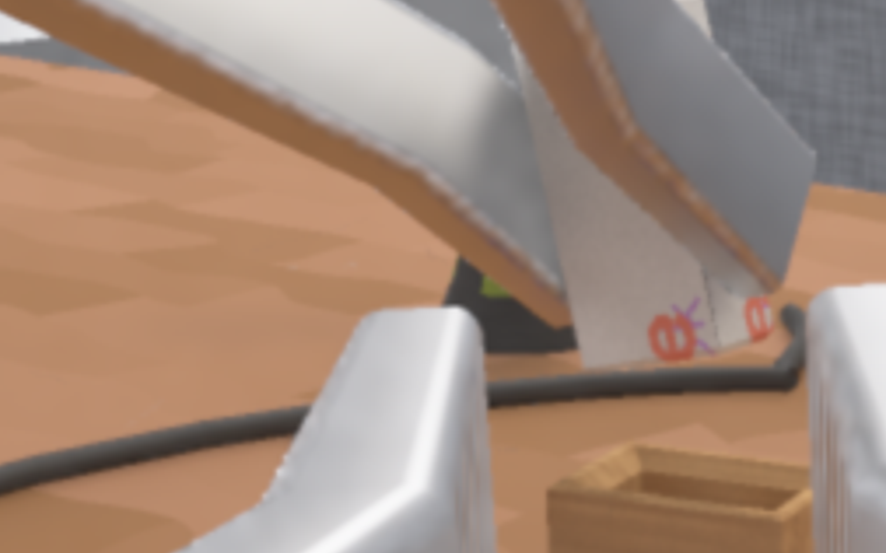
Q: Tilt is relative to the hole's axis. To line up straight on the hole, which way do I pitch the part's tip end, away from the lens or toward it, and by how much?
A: Away from the lens, 10°
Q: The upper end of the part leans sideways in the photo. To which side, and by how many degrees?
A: Left, 12°
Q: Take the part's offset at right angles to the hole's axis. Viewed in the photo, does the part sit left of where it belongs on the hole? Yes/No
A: Yes
